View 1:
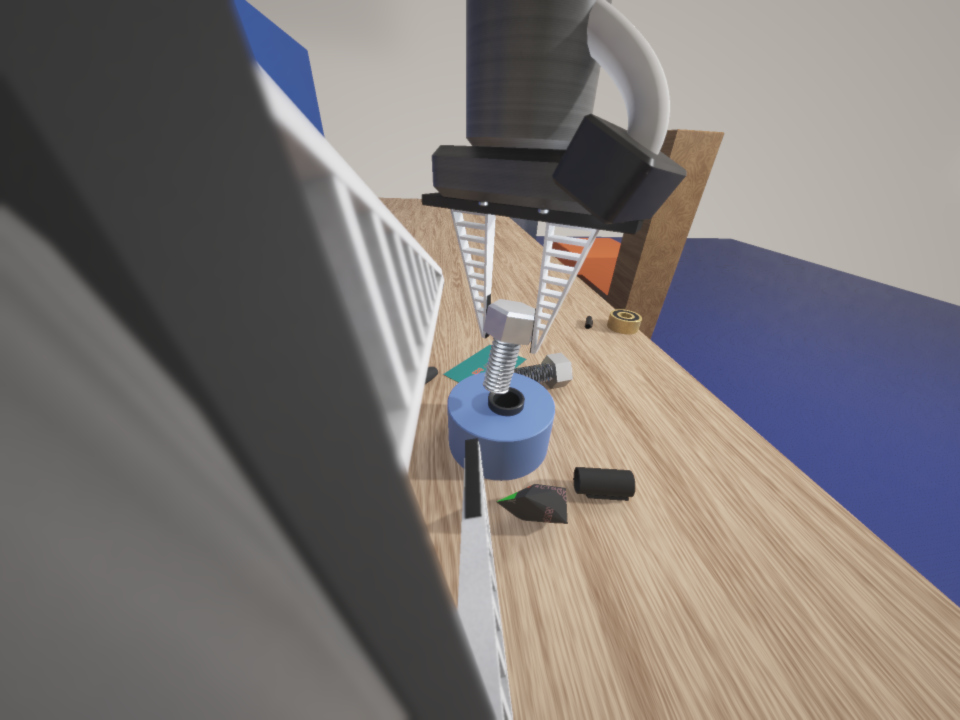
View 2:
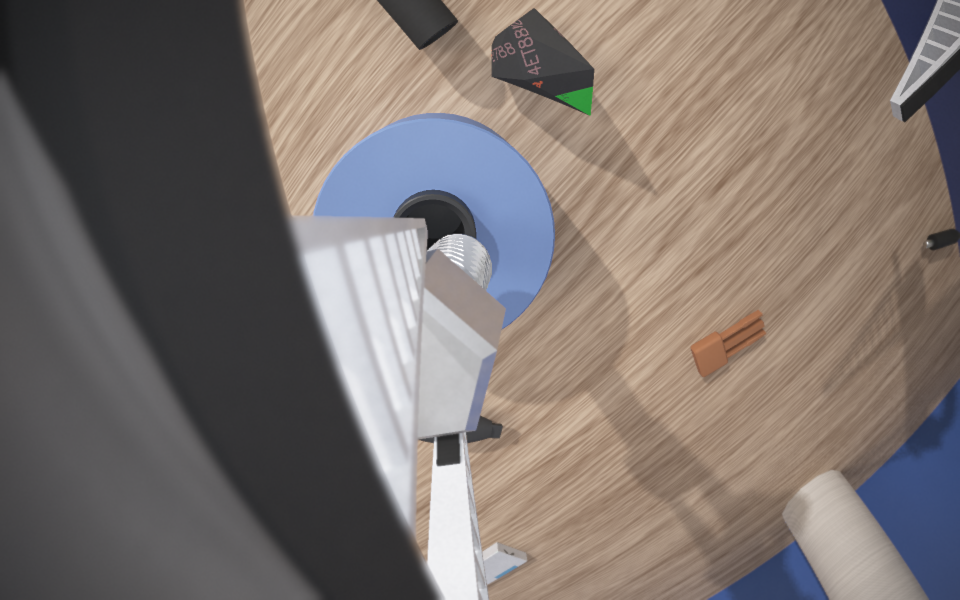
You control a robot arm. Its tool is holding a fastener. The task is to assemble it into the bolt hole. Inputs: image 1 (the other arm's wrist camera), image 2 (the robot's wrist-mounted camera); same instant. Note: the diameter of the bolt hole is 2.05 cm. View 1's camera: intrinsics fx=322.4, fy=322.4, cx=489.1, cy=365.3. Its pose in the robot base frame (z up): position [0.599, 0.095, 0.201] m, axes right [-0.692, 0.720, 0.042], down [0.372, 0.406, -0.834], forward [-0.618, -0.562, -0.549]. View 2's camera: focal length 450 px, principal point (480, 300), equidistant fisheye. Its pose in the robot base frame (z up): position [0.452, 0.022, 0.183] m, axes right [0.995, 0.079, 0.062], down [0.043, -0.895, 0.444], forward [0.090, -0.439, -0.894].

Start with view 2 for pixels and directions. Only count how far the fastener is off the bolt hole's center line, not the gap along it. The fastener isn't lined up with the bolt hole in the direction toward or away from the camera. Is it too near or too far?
Too far

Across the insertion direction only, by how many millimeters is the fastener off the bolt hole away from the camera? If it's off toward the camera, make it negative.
+4.5 mm

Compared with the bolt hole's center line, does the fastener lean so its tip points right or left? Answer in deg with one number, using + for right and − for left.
12

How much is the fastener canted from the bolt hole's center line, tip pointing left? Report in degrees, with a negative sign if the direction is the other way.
-12

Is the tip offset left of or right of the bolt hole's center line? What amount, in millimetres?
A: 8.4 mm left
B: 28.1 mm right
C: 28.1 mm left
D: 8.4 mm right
D

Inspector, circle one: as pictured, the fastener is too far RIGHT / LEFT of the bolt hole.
Right

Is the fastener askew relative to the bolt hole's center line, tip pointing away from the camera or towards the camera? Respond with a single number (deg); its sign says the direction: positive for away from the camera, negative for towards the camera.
3

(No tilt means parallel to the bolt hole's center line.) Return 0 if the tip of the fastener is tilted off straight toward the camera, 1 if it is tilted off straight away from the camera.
1

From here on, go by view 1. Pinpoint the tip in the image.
(495, 387)

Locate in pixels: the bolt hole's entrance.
(506, 397)

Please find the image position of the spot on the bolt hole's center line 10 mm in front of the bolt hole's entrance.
(507, 386)

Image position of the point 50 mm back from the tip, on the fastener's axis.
(511, 322)

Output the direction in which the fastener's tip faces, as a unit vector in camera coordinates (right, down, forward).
[-0.21, 0.88, 0.44]

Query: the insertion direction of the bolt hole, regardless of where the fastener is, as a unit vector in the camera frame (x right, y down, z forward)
[-0.04, 0.83, 0.55]

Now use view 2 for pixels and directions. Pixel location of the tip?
(459, 264)

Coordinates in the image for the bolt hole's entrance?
(432, 237)

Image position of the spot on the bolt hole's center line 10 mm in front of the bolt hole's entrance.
(431, 248)

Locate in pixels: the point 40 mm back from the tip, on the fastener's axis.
(426, 324)

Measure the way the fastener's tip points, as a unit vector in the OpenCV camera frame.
[0.14, -0.39, 0.91]

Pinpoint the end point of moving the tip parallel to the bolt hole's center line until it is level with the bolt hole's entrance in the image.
(458, 251)

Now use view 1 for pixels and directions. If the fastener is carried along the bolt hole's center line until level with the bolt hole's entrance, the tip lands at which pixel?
(494, 399)
